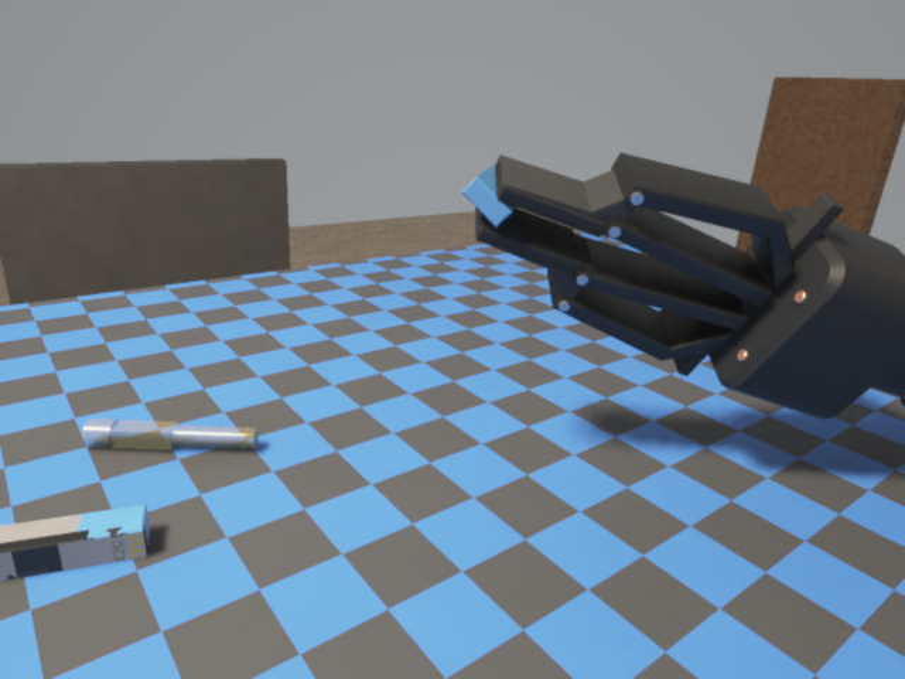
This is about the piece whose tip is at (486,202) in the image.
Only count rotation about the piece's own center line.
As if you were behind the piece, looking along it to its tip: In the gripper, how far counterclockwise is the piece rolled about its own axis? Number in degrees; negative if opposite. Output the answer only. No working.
+16

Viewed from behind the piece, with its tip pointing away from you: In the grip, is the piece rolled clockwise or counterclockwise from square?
counterclockwise

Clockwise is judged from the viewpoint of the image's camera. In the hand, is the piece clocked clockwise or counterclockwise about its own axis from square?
clockwise
